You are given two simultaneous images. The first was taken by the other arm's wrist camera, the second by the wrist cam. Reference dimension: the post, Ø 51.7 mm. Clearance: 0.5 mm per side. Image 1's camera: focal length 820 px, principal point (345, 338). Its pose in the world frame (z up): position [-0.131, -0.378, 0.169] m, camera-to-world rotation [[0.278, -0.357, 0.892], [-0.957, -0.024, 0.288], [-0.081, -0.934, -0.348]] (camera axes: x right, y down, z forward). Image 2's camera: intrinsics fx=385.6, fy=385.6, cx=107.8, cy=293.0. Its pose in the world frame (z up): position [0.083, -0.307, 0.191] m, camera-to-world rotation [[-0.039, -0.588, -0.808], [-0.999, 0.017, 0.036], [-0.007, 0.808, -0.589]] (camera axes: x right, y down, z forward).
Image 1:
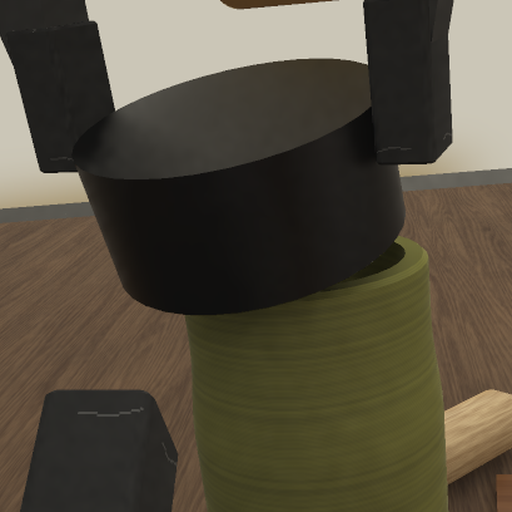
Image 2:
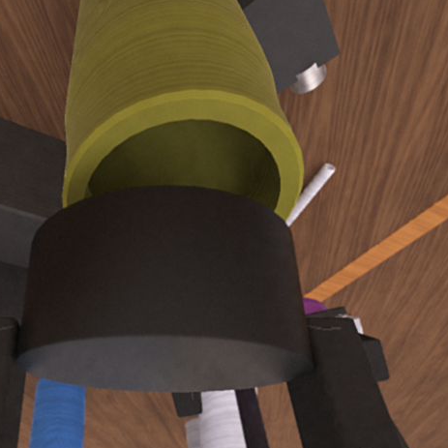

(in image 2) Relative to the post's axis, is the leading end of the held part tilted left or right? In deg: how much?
5° right
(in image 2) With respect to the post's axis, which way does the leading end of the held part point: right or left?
right
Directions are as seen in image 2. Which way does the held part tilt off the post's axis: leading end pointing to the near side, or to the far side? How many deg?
14° to the near side
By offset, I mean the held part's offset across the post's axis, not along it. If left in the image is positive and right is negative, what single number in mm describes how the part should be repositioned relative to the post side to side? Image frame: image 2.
-6.2 mm
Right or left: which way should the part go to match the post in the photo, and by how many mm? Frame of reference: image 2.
Right, 6.2 mm
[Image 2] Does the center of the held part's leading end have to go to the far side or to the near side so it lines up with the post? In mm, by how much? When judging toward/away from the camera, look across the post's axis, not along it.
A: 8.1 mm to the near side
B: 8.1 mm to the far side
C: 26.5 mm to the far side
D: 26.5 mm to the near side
A
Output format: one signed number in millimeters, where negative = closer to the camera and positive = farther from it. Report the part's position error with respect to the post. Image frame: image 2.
8.1
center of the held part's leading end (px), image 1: (262, 235)
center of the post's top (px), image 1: (303, 258)
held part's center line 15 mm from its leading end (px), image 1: (242, 164)
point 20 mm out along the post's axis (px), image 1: (293, 161)
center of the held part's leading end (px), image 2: (156, 262)
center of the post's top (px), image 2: (178, 210)
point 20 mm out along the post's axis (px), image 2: (189, 281)
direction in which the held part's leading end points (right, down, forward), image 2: [0.04, -0.93, 0.37]
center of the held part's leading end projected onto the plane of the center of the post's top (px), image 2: (154, 239)
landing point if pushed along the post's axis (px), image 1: (266, 271)
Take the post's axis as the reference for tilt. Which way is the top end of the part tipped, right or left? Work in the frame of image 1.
It's tipped left.
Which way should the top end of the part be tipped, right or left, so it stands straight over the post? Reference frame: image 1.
It should be tipped right.
